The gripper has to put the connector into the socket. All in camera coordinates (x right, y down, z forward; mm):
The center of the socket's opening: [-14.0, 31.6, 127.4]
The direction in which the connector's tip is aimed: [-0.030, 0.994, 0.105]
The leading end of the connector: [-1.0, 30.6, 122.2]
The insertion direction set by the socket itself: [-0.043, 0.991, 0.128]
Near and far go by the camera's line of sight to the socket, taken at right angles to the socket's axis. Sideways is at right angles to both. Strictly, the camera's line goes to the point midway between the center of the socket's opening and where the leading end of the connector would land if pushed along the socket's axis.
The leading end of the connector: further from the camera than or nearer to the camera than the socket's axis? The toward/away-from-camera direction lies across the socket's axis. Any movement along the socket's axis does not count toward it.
nearer

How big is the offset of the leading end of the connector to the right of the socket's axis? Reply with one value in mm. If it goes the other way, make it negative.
12.6

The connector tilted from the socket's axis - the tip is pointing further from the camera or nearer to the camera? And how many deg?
nearer, 1°

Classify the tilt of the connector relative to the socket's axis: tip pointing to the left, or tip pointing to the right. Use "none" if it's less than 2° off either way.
none
